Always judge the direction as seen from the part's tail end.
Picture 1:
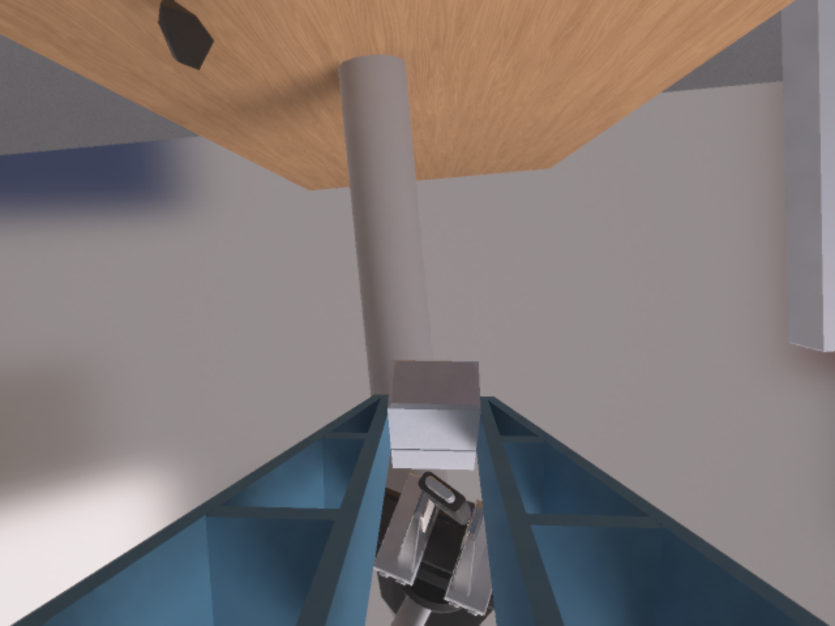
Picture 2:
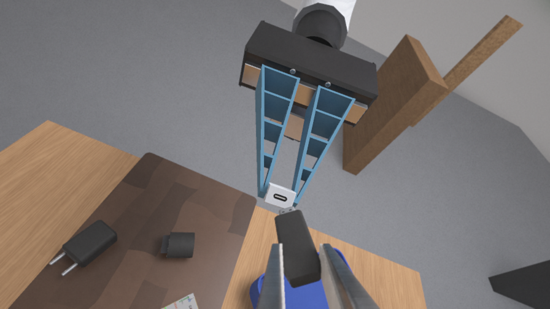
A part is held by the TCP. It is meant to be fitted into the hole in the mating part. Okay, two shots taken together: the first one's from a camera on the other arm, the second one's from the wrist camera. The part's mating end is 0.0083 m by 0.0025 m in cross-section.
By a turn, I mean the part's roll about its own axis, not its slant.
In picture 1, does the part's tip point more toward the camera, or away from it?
toward
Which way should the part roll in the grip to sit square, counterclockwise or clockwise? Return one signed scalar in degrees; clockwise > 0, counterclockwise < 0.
+15
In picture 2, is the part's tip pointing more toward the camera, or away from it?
away
